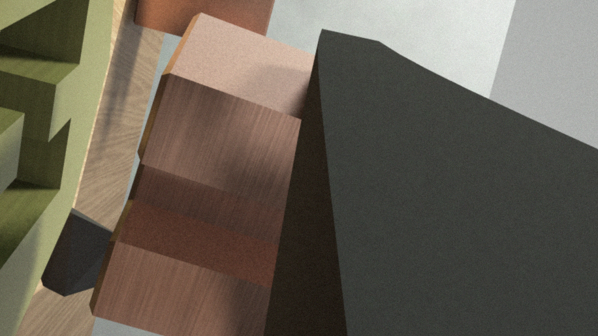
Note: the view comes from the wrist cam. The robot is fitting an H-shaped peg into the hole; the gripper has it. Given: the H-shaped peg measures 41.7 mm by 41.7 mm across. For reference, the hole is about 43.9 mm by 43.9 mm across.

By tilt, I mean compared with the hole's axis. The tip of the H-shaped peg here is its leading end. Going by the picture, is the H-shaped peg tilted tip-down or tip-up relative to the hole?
tip-up
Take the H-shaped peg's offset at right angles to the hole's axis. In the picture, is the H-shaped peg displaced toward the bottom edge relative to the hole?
No
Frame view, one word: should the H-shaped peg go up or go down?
down
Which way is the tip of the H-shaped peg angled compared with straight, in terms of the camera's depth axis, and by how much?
Toward the camera, 4°
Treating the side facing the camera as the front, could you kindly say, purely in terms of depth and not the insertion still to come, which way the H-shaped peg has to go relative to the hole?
Toward the front
